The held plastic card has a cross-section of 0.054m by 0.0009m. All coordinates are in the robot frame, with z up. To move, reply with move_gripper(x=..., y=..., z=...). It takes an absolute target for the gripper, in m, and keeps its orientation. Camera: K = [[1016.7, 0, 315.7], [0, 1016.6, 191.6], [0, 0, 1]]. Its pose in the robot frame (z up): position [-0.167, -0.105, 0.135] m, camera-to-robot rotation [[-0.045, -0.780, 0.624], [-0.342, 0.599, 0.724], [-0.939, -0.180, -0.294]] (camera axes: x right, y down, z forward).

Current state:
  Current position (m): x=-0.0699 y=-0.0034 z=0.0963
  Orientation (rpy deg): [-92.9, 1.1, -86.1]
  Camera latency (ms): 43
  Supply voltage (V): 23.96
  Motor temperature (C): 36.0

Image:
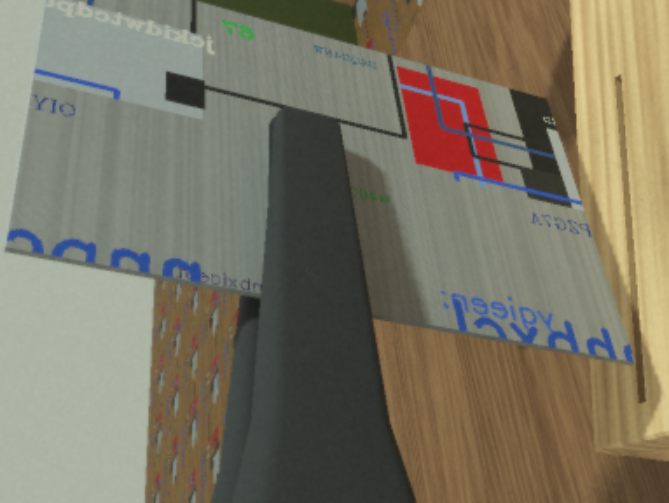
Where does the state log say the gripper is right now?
x=-0.0699 y=-0.0034 z=0.0963
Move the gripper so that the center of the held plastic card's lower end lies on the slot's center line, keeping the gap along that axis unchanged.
move_gripper(x=-0.0715, y=-0.0048, z=0.0963)
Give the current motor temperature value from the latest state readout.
36.0 C
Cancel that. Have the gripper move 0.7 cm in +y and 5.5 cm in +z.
move_gripper(x=-0.0699, y=0.0036, z=0.1513)
